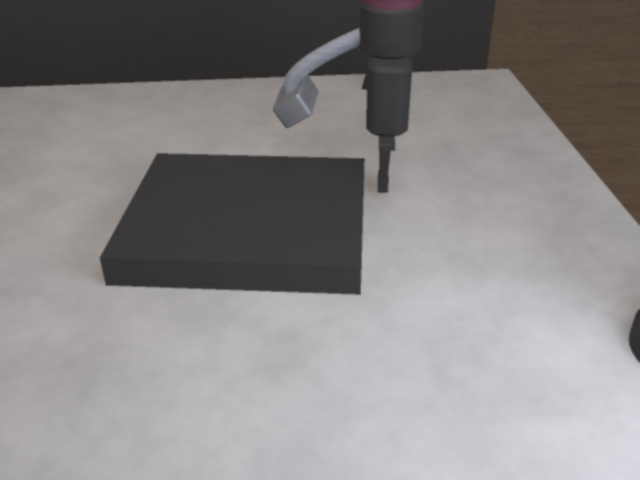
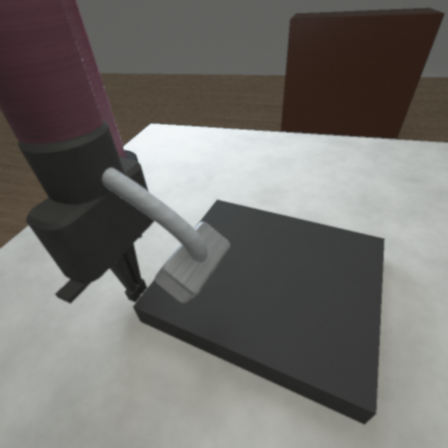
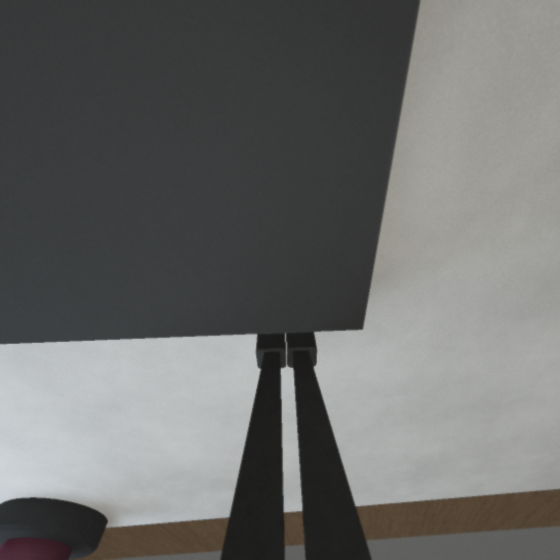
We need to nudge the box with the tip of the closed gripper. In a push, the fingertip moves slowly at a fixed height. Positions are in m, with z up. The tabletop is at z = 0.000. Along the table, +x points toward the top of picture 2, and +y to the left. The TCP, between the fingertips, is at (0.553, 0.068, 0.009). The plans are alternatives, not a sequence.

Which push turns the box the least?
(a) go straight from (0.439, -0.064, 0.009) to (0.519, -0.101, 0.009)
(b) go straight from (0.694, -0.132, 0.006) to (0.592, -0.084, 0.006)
(b)

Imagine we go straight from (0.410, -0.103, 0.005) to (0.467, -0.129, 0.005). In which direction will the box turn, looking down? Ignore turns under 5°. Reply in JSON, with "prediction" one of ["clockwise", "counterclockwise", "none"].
{"prediction": "counterclockwise"}

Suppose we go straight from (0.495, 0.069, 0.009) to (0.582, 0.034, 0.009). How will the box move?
It slides, and turns clockwise by about 20° (seen from above).

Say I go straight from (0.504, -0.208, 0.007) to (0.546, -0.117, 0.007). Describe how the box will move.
It slides along with almost no turn.

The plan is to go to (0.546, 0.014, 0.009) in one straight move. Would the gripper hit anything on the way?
Yes.

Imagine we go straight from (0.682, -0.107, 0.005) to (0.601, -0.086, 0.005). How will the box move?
It slides along with almost no turn.
